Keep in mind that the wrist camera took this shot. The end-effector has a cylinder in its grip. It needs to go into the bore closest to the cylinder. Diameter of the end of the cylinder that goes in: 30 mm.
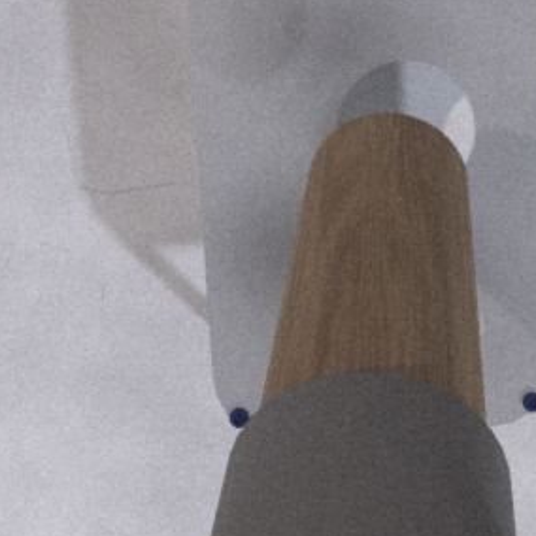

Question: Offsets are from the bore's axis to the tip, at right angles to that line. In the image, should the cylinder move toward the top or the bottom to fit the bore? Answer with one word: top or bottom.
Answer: top
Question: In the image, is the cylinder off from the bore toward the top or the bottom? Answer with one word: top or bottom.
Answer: bottom
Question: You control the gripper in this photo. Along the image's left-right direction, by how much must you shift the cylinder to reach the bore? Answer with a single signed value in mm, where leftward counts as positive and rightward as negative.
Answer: -6 mm
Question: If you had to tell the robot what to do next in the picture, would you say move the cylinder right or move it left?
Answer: I'd say move it right.
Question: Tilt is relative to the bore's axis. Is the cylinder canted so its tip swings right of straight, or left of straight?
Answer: Right
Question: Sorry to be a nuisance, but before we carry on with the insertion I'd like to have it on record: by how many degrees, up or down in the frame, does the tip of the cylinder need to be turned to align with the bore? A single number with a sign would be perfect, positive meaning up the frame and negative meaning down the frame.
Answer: -19°
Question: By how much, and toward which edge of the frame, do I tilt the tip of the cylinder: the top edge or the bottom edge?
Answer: 19° toward the bottom edge
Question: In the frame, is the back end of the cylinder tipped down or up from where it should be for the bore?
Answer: down
